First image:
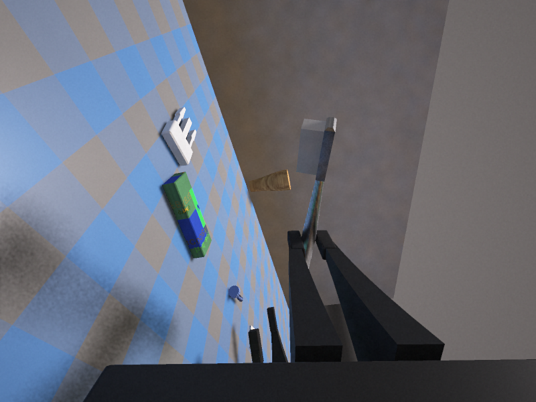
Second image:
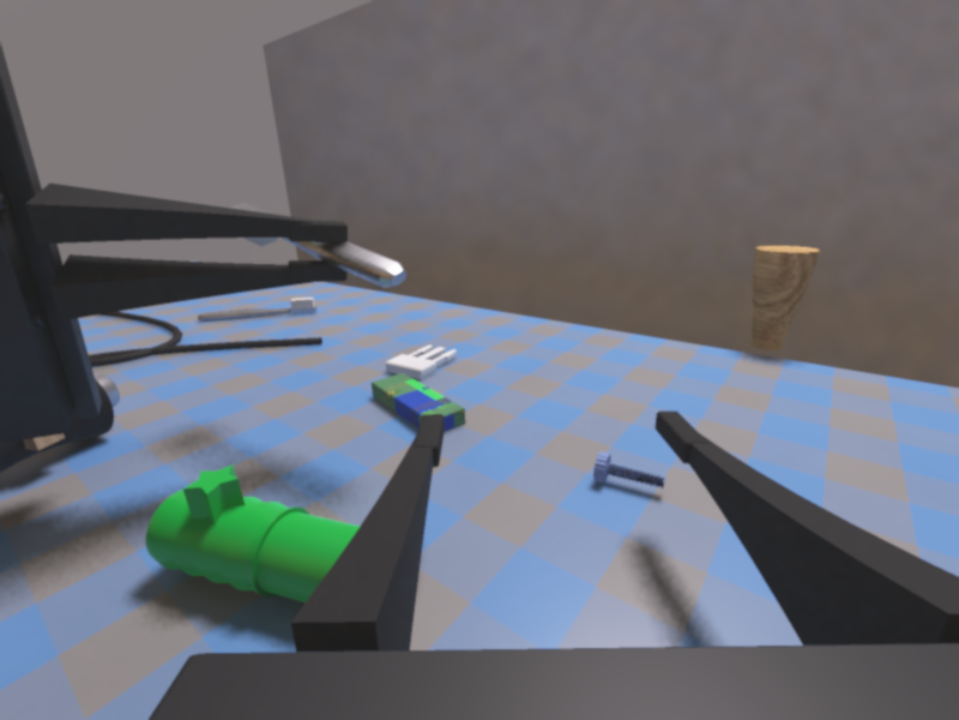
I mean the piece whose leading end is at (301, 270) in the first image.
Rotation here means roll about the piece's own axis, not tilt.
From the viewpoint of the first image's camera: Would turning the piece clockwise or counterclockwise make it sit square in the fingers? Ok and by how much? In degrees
counterclockwise, 15°
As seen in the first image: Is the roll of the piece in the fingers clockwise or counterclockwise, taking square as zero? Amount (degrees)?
clockwise, 15°
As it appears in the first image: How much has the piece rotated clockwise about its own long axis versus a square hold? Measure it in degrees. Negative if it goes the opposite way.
15
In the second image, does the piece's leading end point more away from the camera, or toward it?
toward
